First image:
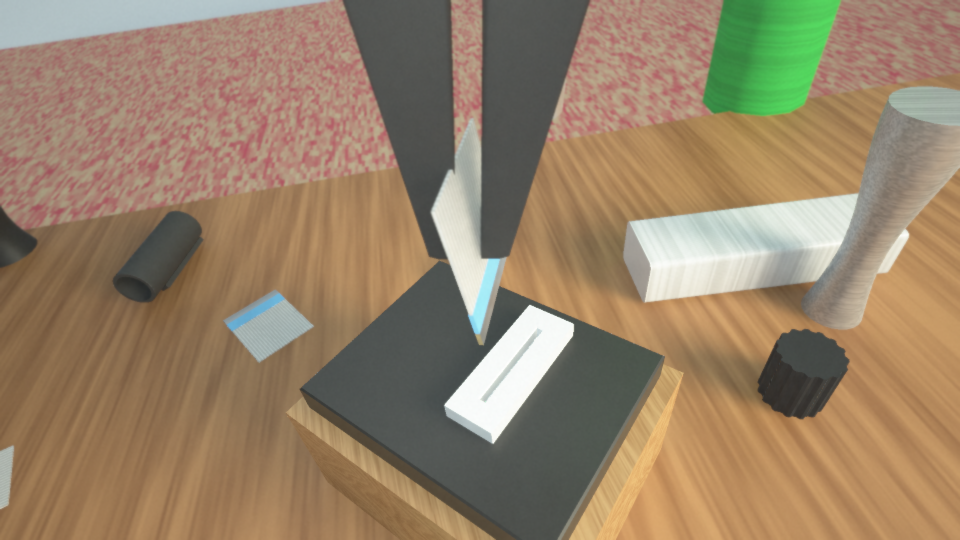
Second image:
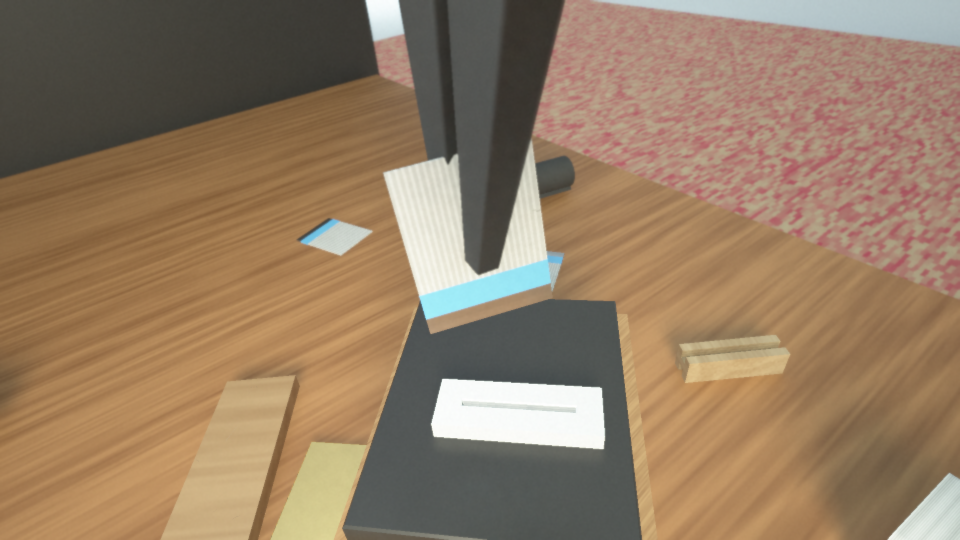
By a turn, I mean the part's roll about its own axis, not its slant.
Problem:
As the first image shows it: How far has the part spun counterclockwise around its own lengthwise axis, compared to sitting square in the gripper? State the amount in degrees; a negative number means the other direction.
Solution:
-14
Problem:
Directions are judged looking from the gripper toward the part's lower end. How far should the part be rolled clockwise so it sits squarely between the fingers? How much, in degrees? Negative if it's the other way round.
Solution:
-14
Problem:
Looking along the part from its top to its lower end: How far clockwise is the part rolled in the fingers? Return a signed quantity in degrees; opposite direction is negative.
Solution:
14
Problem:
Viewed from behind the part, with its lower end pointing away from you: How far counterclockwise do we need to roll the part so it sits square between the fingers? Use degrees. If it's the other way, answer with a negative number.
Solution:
14
